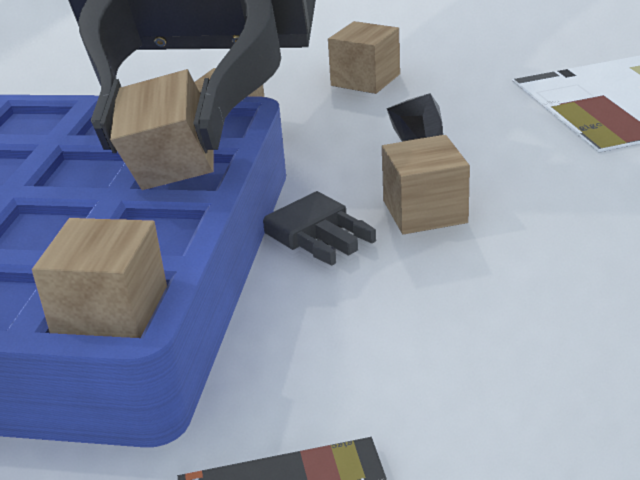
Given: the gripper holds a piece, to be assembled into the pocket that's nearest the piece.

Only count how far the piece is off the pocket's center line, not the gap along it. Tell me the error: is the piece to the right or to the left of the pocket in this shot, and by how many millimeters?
To the left, 2.0 millimeters
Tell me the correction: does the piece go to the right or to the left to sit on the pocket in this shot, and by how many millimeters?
To the right, 2.0 millimeters
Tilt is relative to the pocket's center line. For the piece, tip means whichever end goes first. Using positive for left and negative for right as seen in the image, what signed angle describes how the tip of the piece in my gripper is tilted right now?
-15.2°
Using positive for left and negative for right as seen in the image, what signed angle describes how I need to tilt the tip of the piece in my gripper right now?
15.2°
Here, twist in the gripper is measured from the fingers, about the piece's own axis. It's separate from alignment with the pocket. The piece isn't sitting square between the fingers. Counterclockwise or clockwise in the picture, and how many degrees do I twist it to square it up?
Clockwise, 10.1°
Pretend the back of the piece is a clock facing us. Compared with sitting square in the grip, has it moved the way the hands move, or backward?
It has moved backward, 10.1°.
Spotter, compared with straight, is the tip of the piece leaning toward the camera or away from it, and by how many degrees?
Away from the camera, 13.9°
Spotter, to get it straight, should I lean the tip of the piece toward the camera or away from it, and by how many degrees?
Toward the camera, 13.9°
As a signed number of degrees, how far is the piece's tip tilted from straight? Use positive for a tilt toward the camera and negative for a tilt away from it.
-13.9°
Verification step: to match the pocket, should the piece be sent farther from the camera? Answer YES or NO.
YES
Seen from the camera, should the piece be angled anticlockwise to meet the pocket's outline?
No
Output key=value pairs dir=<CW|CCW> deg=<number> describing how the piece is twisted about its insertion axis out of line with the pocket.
dir=CCW deg=10.5
